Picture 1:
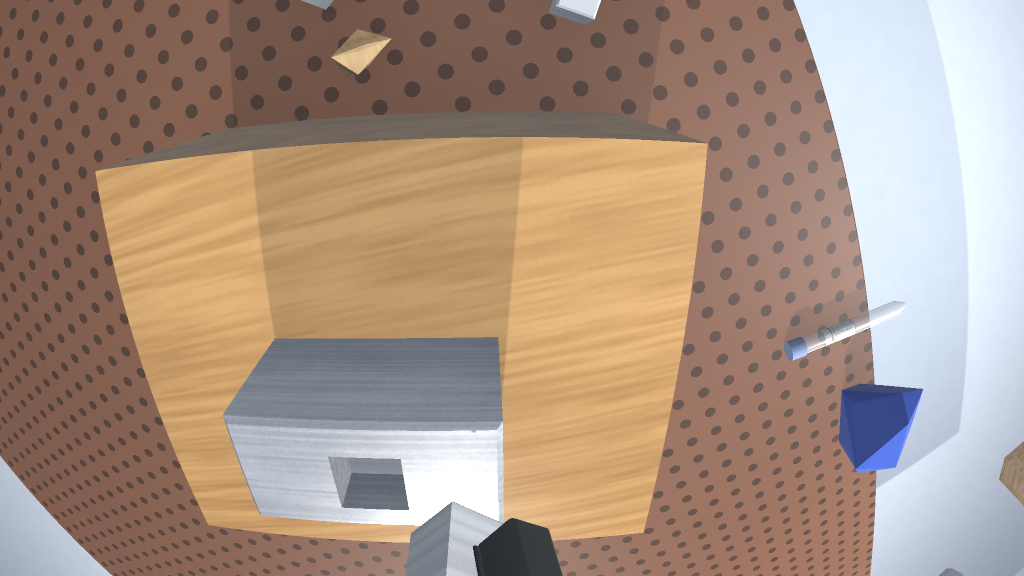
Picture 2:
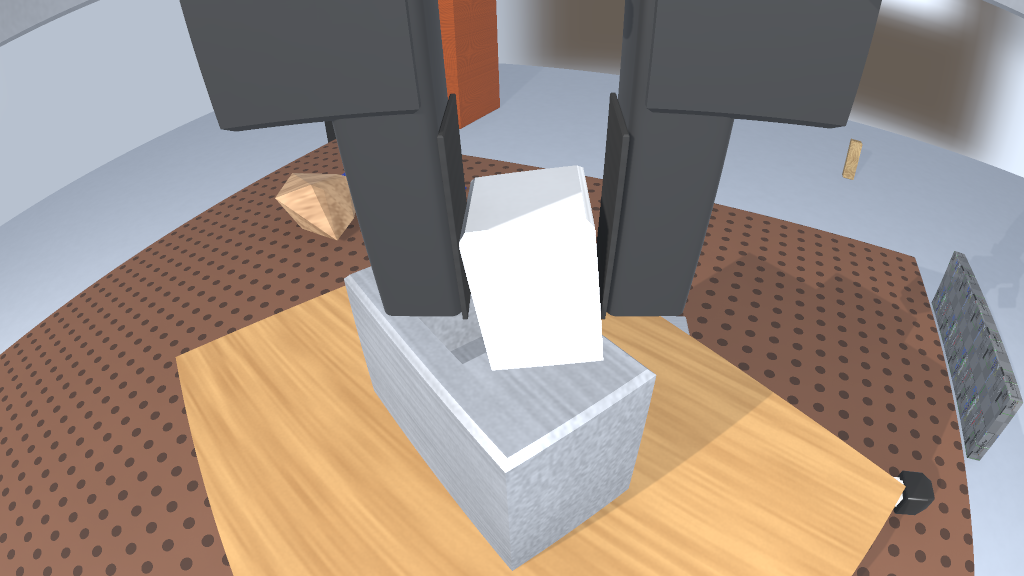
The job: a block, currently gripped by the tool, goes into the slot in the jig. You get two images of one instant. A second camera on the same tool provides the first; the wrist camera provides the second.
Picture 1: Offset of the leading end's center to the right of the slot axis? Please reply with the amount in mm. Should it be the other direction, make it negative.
+20
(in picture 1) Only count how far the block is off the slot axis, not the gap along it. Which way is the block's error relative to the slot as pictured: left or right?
Right
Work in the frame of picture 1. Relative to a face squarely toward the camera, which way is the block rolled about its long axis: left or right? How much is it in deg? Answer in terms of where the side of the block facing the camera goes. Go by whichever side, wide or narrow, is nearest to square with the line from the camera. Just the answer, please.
Right, 33 degrees
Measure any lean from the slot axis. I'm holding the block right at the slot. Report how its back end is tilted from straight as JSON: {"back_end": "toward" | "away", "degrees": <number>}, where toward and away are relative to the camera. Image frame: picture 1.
{"back_end": "away", "degrees": 8}
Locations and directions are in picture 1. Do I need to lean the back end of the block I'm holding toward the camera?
Yes.
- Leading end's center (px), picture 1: (462,528)
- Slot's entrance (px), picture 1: (369,484)
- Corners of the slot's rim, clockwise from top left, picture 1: (327,456), (400,458), (409,510), (341,507)
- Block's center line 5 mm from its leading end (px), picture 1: (461,549)
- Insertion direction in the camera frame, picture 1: [-0.05, -0.39, 0.92]
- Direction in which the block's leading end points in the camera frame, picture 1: [-0.01, -0.51, 0.86]
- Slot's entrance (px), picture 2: (476,321)
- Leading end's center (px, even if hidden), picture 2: (546,331)
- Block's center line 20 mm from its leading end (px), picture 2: (527,208)
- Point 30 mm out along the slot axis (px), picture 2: (463,164)
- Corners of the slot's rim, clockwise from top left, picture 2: (417,316), (487,286), (536,326), (462,364)
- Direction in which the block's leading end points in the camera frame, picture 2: [0.15, 0.77, 0.62]
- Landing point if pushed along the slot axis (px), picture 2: (545,388)
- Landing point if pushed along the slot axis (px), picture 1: (463,487)
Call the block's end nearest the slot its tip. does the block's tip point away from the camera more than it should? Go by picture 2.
yes
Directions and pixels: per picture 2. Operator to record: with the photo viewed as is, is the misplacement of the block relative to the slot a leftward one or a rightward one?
Rightward
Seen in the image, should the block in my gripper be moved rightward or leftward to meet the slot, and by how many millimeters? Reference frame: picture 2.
Leftward, 11 mm
